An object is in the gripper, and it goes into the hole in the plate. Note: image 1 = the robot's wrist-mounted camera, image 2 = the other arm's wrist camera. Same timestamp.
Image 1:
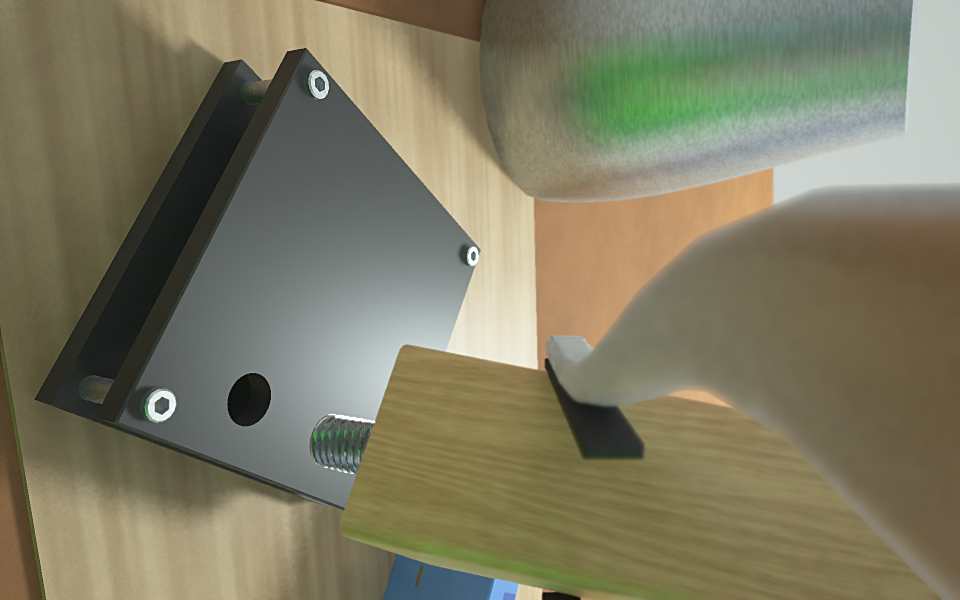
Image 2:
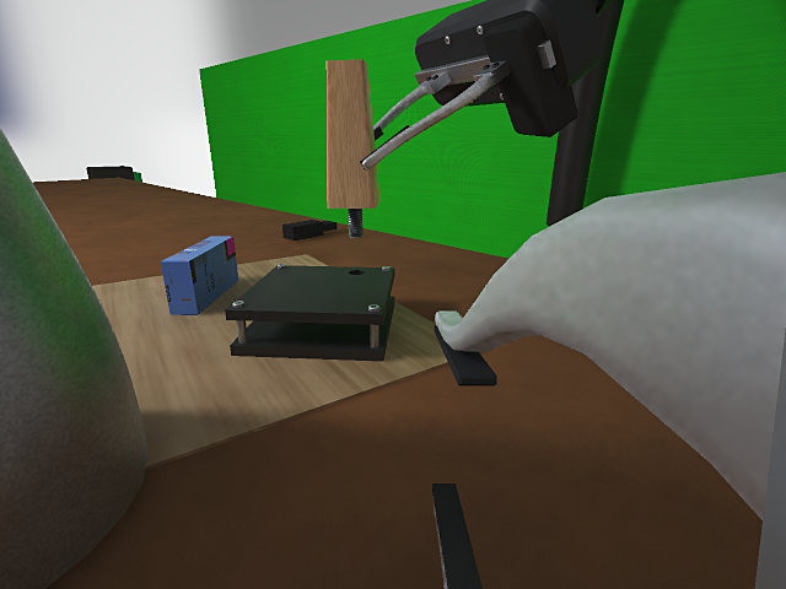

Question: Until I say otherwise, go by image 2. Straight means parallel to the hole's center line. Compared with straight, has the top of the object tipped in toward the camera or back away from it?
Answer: It has tipped 2 degrees in toward the camera.
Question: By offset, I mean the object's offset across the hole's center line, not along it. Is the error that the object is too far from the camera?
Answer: Yes
